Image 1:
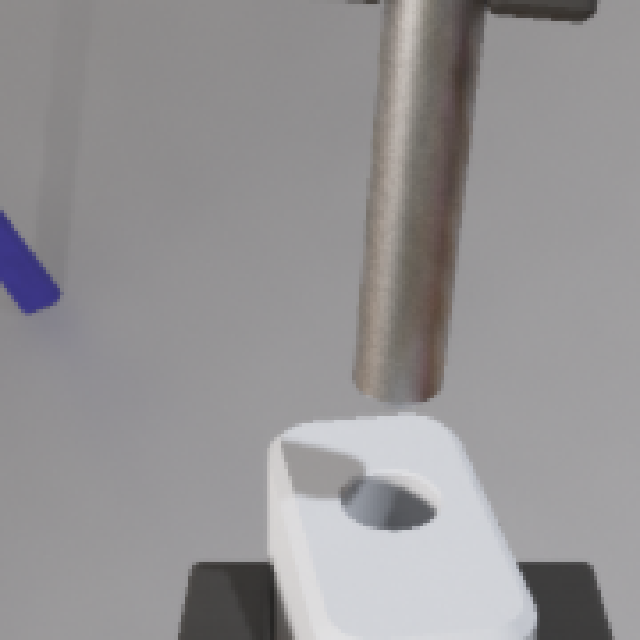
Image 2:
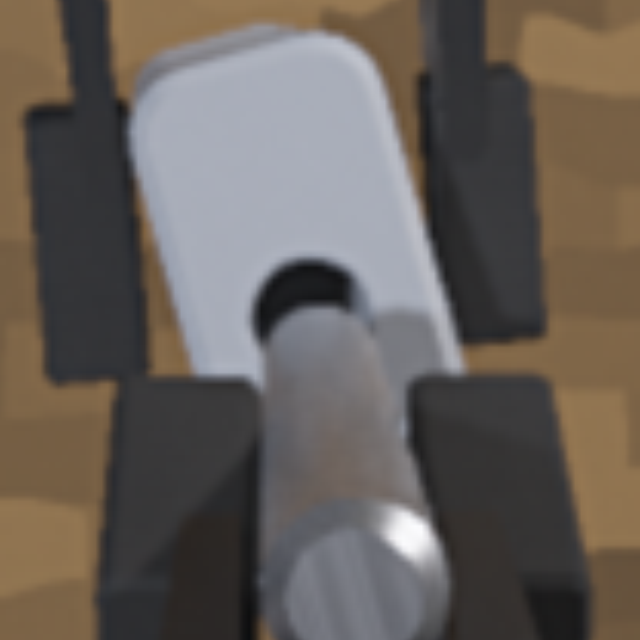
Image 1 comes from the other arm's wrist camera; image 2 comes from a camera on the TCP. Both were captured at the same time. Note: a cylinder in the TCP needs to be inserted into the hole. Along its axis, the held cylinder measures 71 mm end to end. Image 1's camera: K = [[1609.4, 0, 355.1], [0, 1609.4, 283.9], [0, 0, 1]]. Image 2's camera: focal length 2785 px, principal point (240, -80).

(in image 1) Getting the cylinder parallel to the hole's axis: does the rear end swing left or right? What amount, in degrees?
Left, 2.6°
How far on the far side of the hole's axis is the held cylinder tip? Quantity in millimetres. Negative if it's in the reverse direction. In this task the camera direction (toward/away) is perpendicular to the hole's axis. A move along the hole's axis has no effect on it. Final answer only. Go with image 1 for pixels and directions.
+1.8
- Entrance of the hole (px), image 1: (390, 499)
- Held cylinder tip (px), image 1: (396, 390)
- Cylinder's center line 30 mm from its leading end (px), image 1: (429, 56)
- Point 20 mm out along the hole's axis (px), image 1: (400, 296)
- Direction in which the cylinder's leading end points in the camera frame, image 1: [-0.07, 0.88, 0.47]
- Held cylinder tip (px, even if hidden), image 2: (320, 363)
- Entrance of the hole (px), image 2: (311, 319)
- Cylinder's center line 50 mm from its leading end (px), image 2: (340, 501)
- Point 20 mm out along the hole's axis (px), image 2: (330, 355)
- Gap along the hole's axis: 10.0 mm
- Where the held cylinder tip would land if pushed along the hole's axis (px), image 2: (311, 344)
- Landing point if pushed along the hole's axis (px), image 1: (392, 487)
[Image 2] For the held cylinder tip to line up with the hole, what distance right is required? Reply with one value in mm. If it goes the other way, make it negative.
0.0
